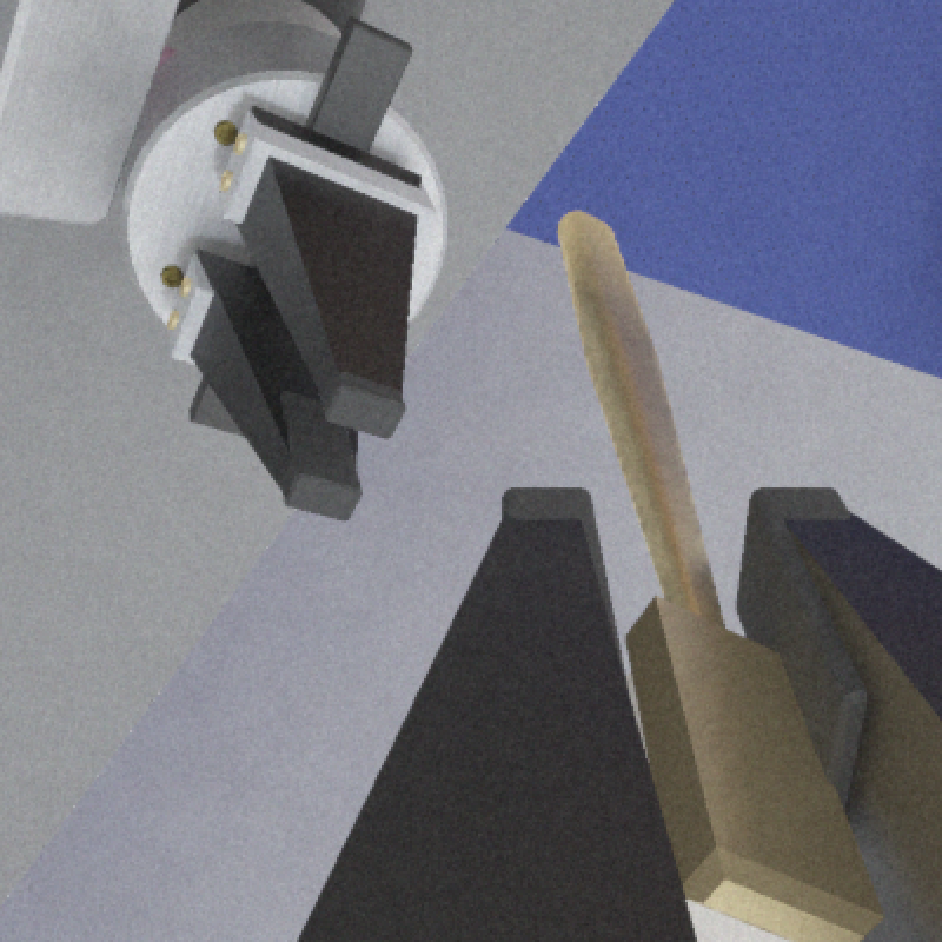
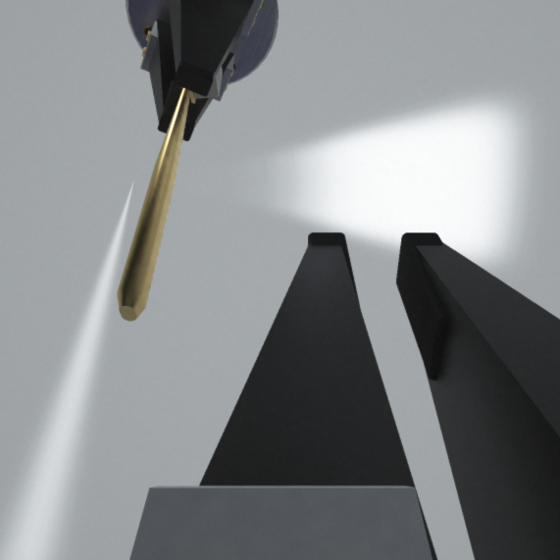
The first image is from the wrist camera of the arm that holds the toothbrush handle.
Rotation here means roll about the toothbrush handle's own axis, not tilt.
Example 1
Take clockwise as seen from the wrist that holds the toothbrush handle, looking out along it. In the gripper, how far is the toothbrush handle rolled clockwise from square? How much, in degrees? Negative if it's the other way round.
+28.3
